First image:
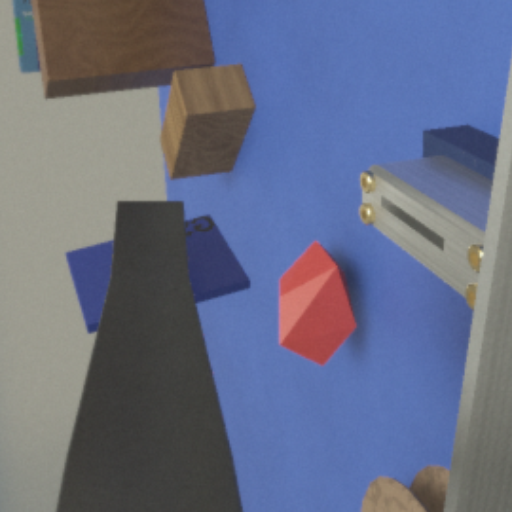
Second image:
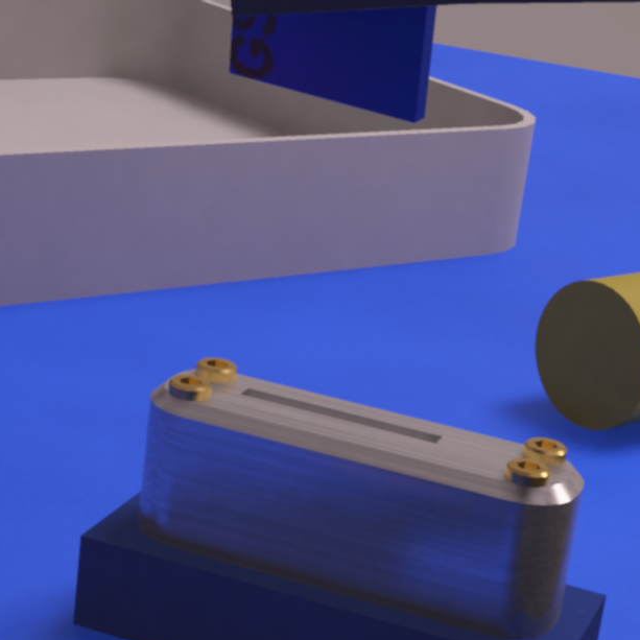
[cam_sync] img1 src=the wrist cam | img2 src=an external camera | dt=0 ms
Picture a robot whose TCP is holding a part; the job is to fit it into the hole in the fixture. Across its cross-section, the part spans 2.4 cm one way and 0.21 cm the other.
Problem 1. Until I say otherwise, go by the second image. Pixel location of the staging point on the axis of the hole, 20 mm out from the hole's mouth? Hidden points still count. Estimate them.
(362, 251)

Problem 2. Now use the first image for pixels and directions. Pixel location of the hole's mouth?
(410, 221)

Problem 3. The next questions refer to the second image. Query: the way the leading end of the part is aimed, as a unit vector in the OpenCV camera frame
[-0.08, 0.89, 0.45]

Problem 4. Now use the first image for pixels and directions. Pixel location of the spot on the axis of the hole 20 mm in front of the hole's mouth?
(319, 235)

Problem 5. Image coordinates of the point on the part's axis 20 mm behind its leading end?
(134, 274)

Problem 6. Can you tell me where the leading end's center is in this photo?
(229, 248)

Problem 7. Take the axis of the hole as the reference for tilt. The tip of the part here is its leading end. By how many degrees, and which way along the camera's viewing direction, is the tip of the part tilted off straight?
3° toward the camera

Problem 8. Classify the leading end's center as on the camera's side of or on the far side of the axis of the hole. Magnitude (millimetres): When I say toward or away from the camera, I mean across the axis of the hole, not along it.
6.4 mm to the far side

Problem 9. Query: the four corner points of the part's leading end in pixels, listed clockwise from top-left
(210, 214), (249, 279), (250, 287), (211, 222)

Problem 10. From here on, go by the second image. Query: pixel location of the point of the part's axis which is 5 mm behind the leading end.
(328, 51)

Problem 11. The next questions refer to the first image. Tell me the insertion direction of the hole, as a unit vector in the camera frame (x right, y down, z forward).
[0.97, -0.12, 0.21]

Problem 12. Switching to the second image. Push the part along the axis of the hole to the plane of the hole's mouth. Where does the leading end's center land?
(285, 410)

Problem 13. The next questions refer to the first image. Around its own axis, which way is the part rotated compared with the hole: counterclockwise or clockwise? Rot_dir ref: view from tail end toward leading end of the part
Clockwise

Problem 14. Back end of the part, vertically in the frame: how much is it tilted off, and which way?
6°, down

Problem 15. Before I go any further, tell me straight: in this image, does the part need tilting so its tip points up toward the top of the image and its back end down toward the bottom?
No

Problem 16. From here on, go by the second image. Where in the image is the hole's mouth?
(340, 415)

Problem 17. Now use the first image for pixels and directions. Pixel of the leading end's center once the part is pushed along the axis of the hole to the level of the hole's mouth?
(395, 222)

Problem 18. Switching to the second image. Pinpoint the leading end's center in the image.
(324, 96)

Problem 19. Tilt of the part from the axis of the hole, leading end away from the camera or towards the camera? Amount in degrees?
7 degrees away

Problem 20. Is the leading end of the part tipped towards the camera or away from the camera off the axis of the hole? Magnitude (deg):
7 degrees away
